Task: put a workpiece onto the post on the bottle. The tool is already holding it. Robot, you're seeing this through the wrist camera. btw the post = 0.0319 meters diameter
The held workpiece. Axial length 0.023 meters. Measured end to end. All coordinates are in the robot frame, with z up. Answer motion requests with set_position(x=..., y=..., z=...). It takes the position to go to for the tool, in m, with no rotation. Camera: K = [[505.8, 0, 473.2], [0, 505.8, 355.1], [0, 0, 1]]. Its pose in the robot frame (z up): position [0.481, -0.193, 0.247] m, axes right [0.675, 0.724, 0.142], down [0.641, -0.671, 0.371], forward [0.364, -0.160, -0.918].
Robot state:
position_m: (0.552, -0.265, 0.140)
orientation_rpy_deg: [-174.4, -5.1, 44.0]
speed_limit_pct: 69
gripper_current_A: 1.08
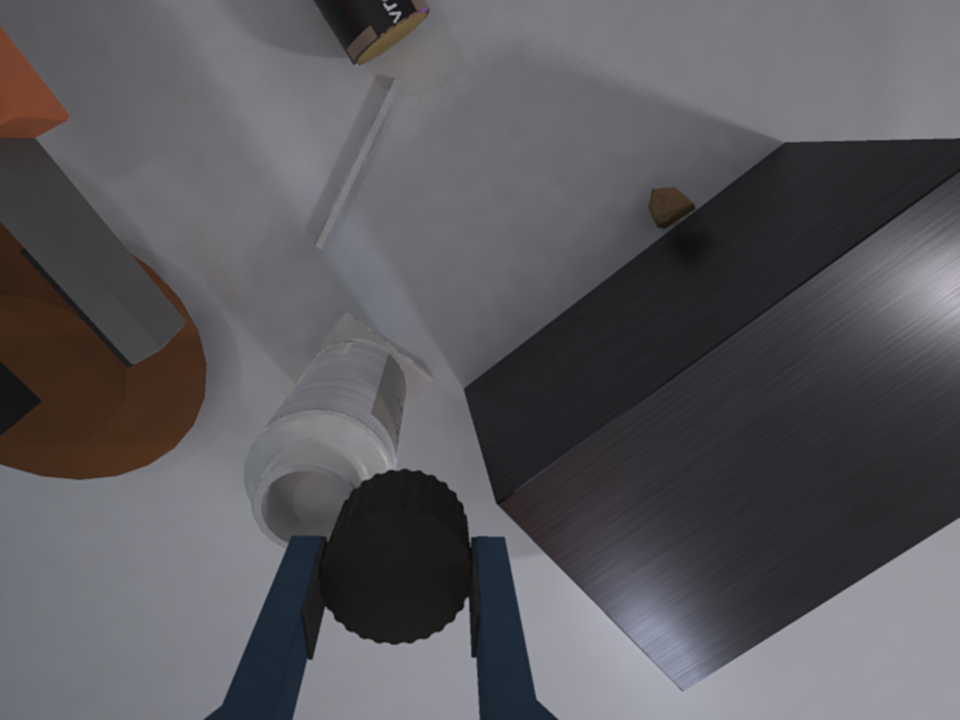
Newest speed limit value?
69%
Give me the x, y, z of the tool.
(0.552, -0.265, 0.140)
